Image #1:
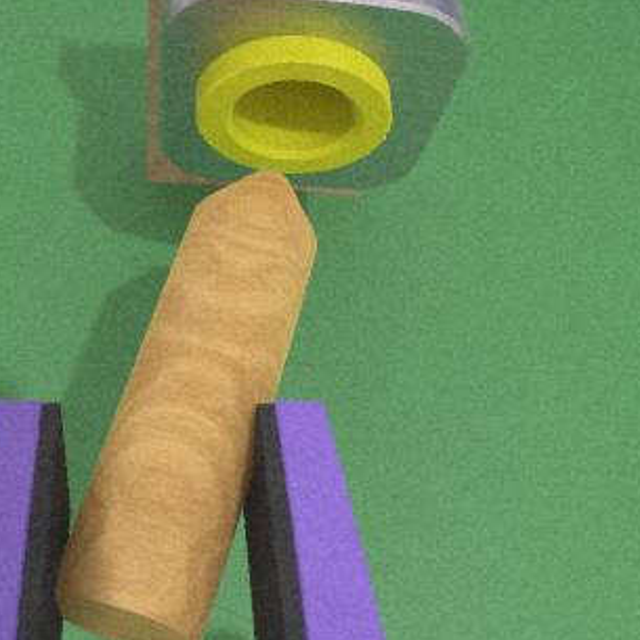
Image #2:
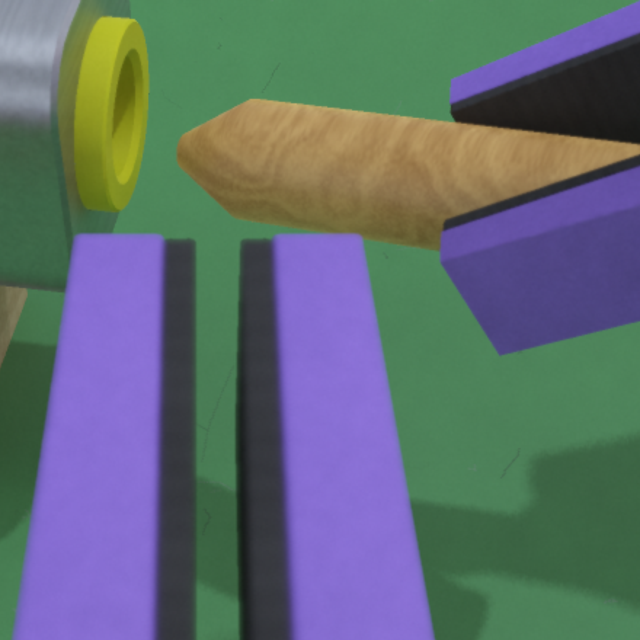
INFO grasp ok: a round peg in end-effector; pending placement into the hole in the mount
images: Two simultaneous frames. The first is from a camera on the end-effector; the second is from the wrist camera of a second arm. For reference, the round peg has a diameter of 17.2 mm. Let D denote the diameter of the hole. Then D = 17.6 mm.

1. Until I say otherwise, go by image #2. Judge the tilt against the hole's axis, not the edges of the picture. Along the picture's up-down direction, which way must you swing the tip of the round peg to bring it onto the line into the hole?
Downward

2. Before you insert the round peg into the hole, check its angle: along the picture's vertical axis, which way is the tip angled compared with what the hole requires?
Up

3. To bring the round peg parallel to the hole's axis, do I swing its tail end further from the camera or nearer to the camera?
further
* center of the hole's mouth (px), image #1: [294, 122]
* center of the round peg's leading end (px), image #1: [271, 182]
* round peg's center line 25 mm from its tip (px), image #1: [225, 320]
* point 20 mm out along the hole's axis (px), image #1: [297, 242]
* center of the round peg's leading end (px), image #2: [185, 150]
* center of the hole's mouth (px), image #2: [128, 117]
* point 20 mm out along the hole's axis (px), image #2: [262, 129]
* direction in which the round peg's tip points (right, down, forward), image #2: [-0.88, -0.20, 0.44]
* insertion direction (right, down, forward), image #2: [-0.98, -0.12, 0.15]
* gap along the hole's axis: 9.0 mm
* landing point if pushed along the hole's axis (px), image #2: [125, 145]
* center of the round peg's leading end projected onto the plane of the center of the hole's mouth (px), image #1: [270, 131]

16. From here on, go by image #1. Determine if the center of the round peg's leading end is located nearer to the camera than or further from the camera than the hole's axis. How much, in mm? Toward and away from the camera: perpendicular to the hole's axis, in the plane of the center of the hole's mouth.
further, 2.2 mm

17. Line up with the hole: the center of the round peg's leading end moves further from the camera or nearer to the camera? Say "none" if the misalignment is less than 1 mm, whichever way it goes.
nearer

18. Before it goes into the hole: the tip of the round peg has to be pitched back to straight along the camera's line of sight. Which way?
Toward the lens

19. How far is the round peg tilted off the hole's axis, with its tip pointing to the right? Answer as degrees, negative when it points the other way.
13
